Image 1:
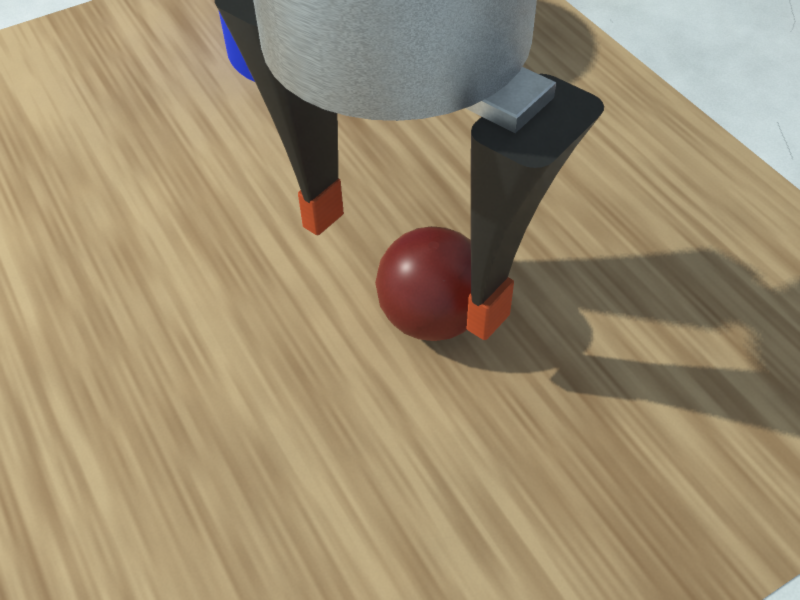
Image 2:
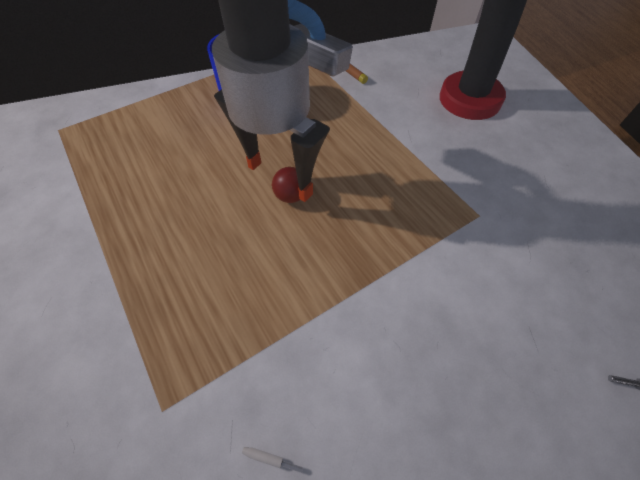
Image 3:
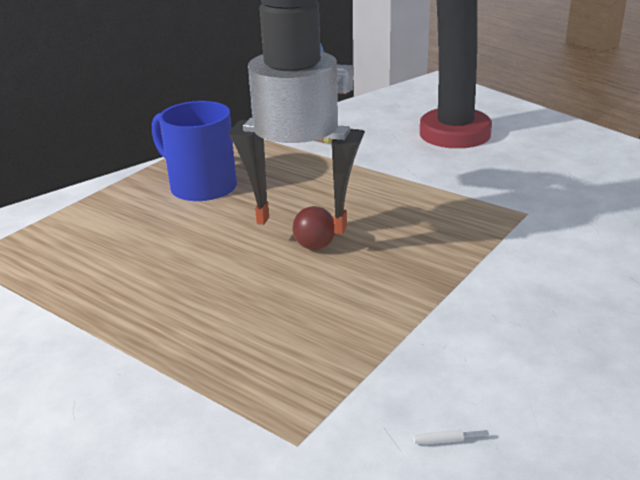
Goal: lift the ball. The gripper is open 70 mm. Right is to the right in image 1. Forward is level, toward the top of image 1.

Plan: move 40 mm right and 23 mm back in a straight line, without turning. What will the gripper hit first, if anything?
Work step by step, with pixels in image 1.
Path of the gripper's tip: [402, 268] to [515, 316]
Height above the table: 25 mm to 25 mm
After 27 mm, a finger hits the ball at [387, 252].
Answer: The ball
